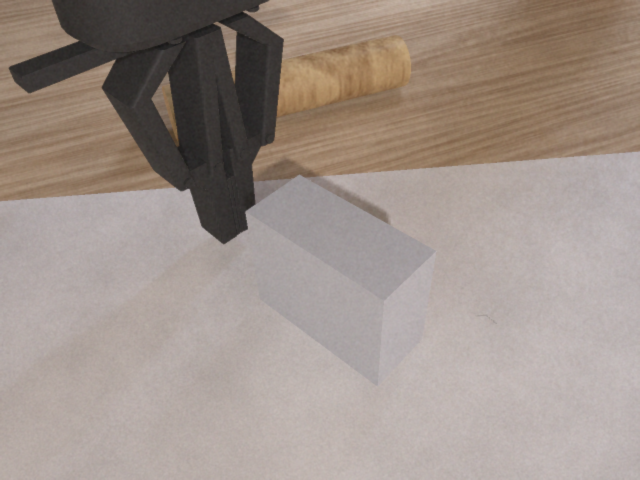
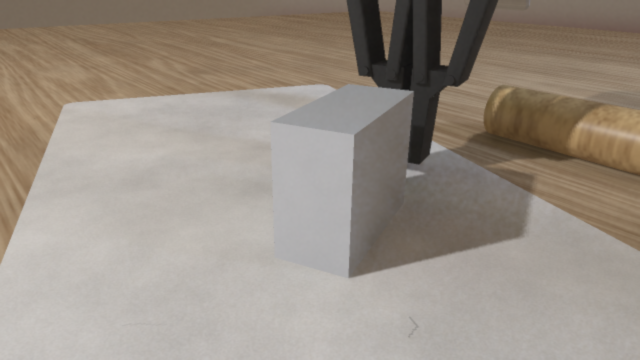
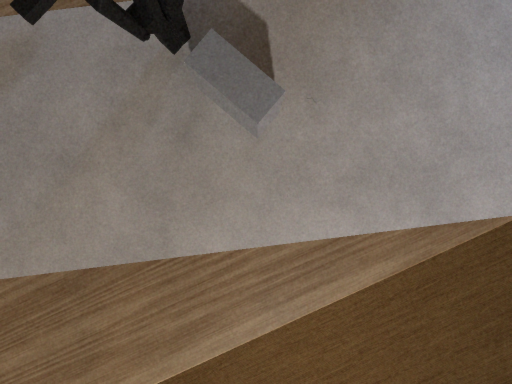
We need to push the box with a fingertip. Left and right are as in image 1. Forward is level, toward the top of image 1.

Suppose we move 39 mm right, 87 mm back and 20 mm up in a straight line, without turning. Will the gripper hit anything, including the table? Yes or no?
Yes
